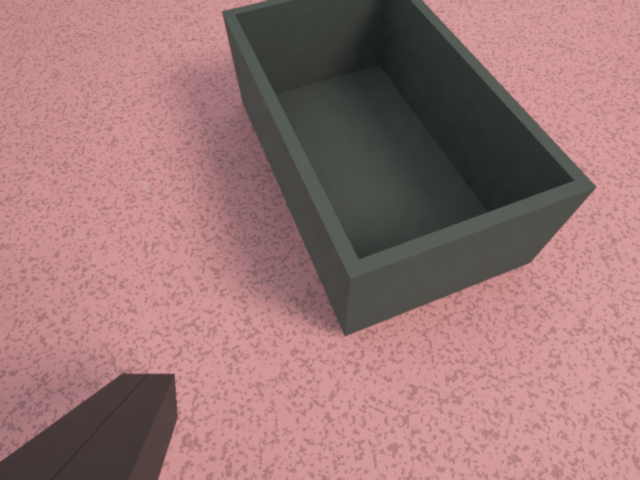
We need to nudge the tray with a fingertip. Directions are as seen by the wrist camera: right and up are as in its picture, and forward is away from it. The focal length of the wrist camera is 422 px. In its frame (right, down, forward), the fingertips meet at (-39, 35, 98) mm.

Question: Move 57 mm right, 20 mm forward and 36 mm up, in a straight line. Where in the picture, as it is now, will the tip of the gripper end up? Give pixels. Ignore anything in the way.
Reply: (383, 236)

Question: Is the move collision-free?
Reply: No
